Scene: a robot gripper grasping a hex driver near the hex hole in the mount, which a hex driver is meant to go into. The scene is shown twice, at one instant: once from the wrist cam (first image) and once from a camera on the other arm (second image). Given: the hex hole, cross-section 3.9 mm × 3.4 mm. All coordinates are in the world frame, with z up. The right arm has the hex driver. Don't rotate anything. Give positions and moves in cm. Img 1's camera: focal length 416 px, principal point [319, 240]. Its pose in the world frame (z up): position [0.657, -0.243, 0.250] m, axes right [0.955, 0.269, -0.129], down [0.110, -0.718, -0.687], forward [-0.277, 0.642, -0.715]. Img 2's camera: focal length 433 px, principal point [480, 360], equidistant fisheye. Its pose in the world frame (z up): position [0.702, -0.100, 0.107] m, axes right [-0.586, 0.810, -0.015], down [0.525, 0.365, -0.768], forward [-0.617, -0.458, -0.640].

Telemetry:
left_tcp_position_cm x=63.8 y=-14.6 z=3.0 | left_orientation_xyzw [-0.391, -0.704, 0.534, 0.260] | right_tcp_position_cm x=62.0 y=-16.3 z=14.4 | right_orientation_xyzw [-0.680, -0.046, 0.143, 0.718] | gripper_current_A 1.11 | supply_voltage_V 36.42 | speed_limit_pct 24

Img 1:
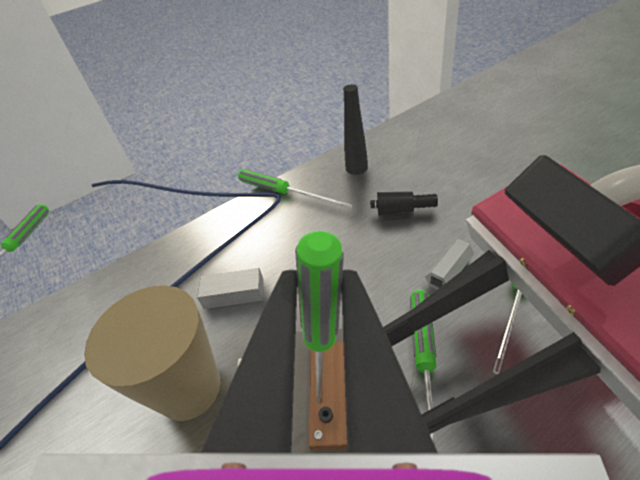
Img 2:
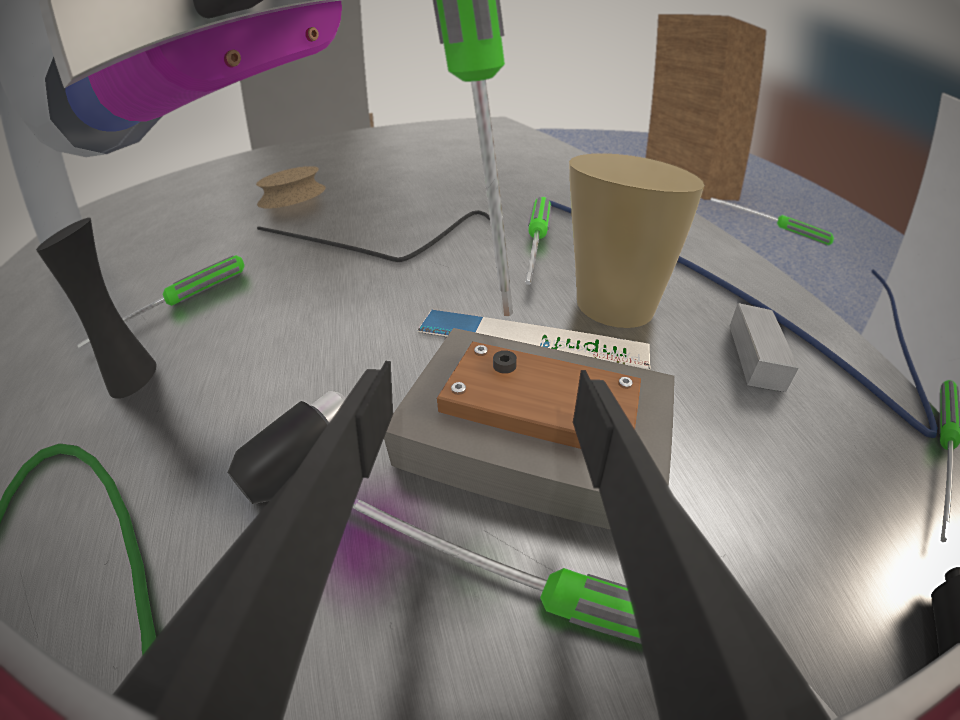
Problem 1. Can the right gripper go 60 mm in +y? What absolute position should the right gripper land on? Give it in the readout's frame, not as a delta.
x=62.0 y=-10.3 z=14.4
